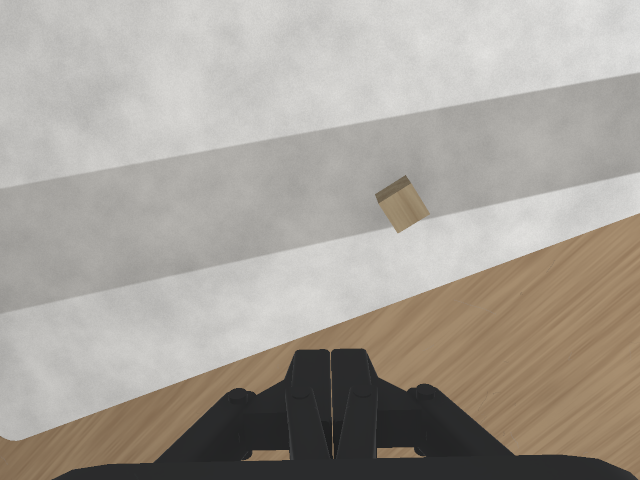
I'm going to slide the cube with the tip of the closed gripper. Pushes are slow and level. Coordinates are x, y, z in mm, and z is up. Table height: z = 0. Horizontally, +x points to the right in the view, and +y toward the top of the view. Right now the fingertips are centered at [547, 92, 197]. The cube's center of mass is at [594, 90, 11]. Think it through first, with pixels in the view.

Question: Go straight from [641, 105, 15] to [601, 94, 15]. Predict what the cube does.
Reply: Center of mass: [401, 203]
Path: [483, 181] to [415, 199]
Looking along the push, its line passes 2 mm right of the center of mass.
That leaves almost no lever to turn it.
Answer: It slides along with almost no turn.
